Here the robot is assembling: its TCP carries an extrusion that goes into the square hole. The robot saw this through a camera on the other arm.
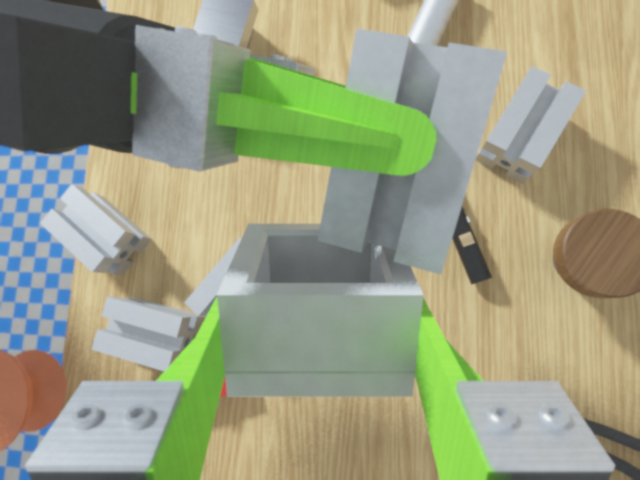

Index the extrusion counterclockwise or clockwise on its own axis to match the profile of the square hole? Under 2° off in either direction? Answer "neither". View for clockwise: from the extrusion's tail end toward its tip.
counterclockwise
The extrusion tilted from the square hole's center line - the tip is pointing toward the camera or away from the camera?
toward
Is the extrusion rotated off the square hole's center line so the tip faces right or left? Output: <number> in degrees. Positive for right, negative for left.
-10
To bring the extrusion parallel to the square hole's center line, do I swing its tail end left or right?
left
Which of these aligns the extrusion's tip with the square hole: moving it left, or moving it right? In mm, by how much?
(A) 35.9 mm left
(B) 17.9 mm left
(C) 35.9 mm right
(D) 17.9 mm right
B
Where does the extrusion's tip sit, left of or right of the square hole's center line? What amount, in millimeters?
right, 17.9 mm
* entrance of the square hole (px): [319, 252]
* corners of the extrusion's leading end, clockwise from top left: [317, 240], [347, 213], [445, 238], [441, 274]
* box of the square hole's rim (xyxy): [252, 231, 387, 280]
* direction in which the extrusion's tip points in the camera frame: [-0.17, 0.93, 0.34]
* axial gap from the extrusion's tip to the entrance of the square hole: 3.8 mm
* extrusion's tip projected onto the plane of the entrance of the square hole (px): [386, 252]
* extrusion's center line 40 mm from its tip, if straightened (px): [397, 79]
